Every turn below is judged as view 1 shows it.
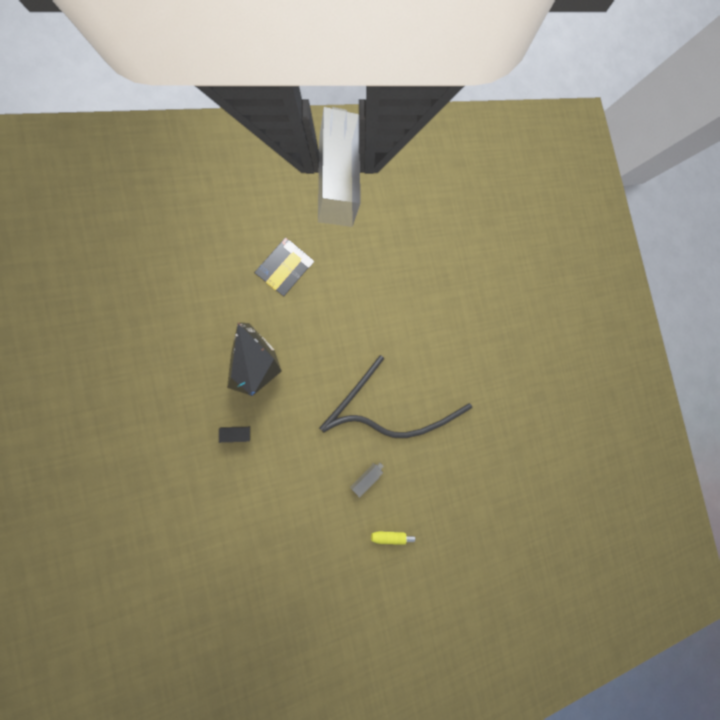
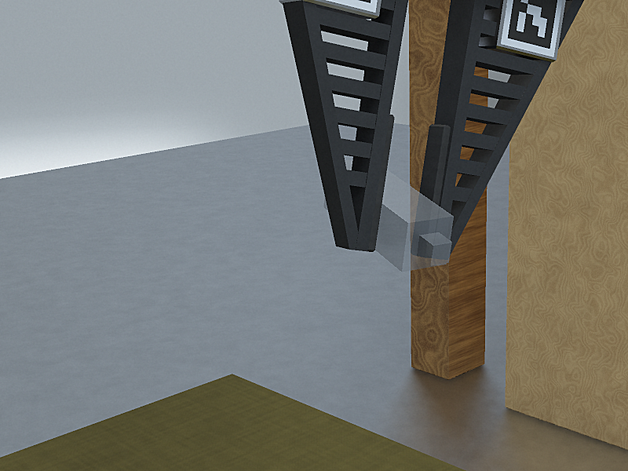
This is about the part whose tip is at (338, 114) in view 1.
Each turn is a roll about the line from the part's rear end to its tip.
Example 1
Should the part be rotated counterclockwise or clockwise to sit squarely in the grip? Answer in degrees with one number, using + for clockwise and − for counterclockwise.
-14
